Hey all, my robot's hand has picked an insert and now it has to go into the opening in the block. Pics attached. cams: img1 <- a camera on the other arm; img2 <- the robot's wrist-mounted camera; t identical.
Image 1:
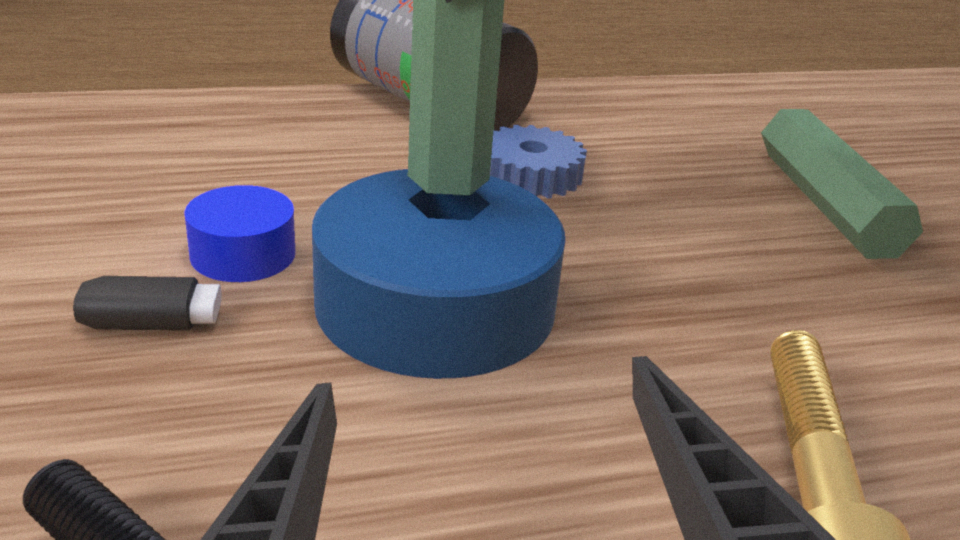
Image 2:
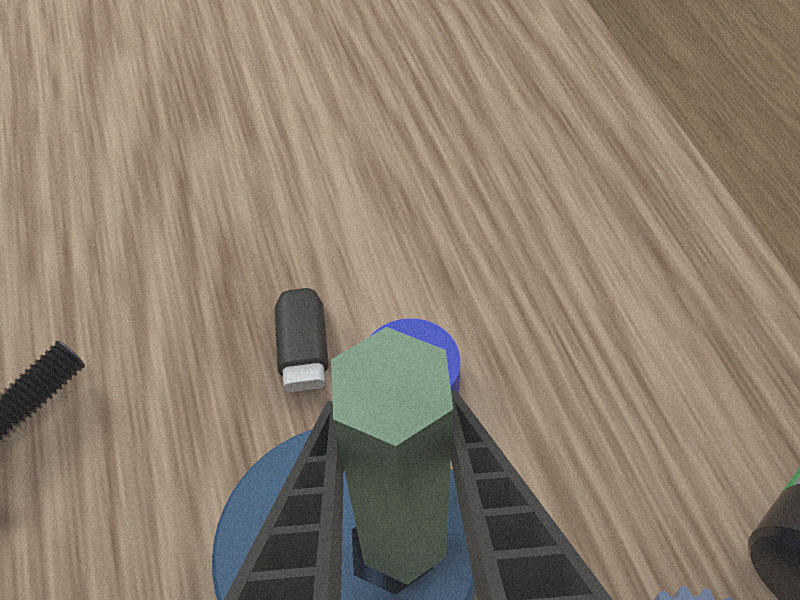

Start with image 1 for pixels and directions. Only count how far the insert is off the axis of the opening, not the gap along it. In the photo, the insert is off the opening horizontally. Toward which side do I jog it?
The right side
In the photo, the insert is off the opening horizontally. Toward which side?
The left side
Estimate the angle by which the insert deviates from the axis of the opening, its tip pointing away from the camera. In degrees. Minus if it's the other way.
-1
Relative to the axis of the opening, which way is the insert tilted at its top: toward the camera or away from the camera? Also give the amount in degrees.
Away, 1°
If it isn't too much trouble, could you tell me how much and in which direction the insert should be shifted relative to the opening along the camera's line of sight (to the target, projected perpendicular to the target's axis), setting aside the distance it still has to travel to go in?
3.9 mm toward the camera
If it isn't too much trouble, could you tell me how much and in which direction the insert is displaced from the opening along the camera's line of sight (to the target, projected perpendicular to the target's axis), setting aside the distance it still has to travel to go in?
3.9 mm away from the camera
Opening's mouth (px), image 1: (449, 201)
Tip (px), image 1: (448, 177)
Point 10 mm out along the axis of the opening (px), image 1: (450, 176)
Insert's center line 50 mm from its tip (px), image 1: (456, 40)
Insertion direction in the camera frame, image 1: [-0.08, 0.84, 0.53]
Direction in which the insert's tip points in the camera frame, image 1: [-0.08, 0.85, 0.52]
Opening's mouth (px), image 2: (392, 548)
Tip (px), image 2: (403, 537)
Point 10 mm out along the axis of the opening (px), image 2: (390, 537)
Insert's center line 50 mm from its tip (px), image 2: (398, 473)
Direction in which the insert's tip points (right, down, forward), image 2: [0.03, 0.57, 0.82]
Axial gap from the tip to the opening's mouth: 7.5 mm
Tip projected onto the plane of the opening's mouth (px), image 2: (404, 545)
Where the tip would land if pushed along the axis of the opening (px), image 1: (447, 196)
